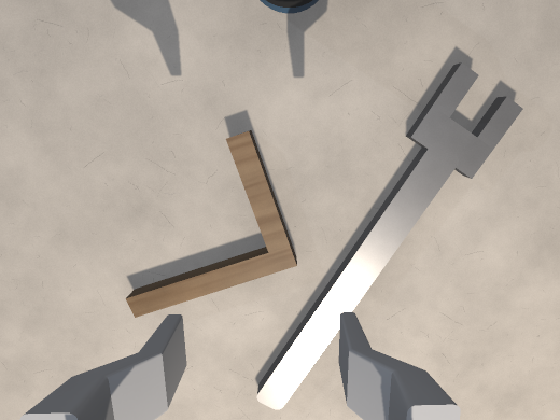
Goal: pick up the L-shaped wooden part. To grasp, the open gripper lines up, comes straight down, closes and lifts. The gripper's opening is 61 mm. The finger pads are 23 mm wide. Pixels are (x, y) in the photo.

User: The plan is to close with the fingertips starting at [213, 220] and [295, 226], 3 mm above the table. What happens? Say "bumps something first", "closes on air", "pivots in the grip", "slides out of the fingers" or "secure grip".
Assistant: secure grip
